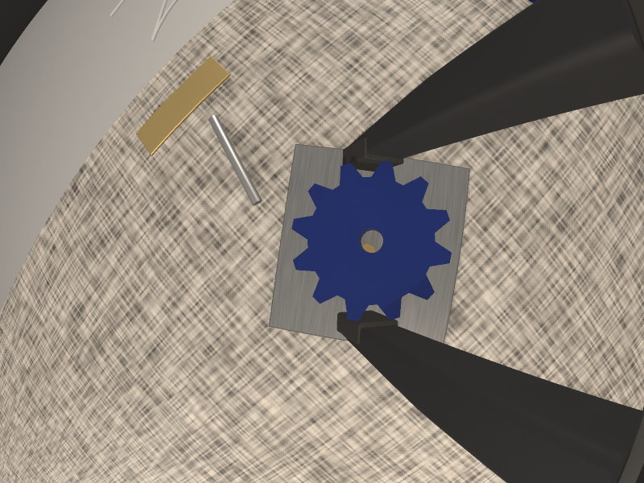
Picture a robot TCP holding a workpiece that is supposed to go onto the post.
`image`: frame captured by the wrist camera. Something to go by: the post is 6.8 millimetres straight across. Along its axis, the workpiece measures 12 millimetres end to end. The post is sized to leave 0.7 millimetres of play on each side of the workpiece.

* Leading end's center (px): (372, 241)
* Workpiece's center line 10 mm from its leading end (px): (371, 240)
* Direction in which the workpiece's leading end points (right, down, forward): [0.19, 0.03, 0.98]
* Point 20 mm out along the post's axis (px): (367, 253)

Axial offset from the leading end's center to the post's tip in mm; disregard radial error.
Unclear when looking along the axis: roughly 7 to 22 mm. A side view would settle it.
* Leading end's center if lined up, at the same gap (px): (367, 253)
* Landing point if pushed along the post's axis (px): (371, 241)

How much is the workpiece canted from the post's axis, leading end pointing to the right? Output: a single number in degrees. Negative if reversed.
+4

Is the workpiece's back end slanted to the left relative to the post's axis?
Yes

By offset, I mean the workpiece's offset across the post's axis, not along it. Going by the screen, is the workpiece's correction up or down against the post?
The correction is down on the screen.
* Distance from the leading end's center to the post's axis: 4.8 mm
